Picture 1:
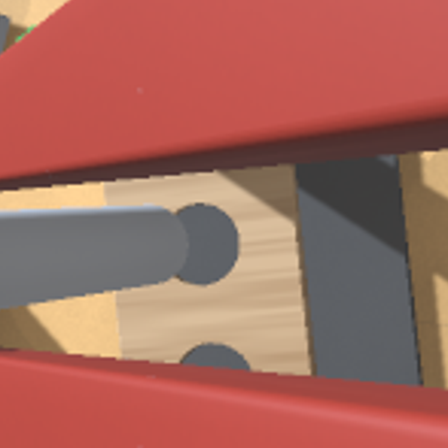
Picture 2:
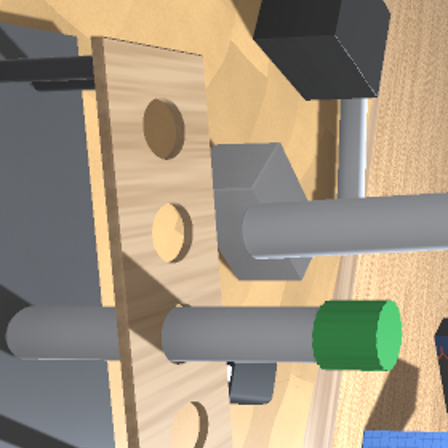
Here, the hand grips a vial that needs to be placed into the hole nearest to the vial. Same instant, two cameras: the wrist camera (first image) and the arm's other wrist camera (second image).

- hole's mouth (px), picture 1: (199, 244)
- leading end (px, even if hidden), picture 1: (152, 244)
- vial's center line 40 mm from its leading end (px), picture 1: (34, 256)
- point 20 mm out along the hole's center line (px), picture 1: (154, 244)
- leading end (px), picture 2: (253, 231)
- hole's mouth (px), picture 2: (173, 232)
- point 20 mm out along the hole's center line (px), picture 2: (254, 231)
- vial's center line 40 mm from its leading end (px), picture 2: (423, 222)
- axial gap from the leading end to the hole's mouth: 19.6 mm
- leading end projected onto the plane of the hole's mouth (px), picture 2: (175, 232)
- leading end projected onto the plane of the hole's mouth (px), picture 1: (196, 244)
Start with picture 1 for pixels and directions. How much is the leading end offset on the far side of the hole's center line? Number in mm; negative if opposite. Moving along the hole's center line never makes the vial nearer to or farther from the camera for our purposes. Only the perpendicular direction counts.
0.5
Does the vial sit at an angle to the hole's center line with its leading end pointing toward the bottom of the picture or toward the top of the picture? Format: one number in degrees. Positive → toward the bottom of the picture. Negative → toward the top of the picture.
-2
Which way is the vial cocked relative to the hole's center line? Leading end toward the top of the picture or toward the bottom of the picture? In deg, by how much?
up, 2 degrees
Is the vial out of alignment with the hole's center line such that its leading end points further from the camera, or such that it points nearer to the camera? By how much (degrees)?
nearer, 1 degree
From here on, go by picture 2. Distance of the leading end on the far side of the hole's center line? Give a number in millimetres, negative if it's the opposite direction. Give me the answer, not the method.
0.5
